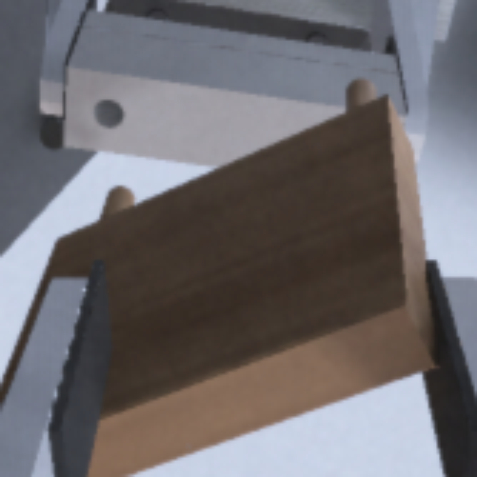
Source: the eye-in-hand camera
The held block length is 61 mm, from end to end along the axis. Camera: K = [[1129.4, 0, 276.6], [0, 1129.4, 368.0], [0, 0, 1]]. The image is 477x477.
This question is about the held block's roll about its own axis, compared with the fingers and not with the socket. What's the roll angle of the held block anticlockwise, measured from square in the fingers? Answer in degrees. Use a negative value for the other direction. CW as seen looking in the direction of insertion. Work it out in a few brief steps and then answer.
Across its leading end, its midline runs from x=110, y=201 to x=373, y=85
Square in the fingers, that would run from x=89, y=142 to x=385, y=148
So it's rolled about 27° anticlockwise
Final answer: 27

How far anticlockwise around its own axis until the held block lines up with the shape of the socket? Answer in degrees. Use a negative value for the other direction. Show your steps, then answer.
Across its leading end, its midline runs from x=110, y=201 to x=373, y=85
Matched to the socket, that would run from x=88, y=121 to x=382, y=168
So it's rolled about 35° anticlockwise
Final answer: -35

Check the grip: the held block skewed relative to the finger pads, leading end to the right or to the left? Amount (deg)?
3 degrees right

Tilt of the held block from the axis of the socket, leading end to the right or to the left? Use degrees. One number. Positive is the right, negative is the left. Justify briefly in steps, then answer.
Leading end at x=236, y=145
50 mm back along its center line: x=204, y=352
If it were straight, that would be at x=221, y=361
The difference has a component of 17.9 px to the left
At about 9.4 px/mm, that's 17.9 / 9.4 = 1.9 mm
Its back end leans asin(1.9 / 50) = 2° that way, so its leading end points to the right
Final answer: 2

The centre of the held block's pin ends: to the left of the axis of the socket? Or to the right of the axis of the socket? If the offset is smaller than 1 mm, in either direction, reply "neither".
neither

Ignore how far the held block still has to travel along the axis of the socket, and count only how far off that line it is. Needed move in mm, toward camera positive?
-4.3 mm
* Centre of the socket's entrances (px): x=233, y=131
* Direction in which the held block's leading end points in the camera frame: [0.04, -0.60, 0.80]
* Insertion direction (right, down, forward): [0.00, -0.62, 0.79]
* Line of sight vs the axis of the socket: 26 degrees
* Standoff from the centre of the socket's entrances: 12.9 mm
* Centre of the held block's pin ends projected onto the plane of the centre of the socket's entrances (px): x=239, y=105
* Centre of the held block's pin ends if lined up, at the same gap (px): x=230, y=172
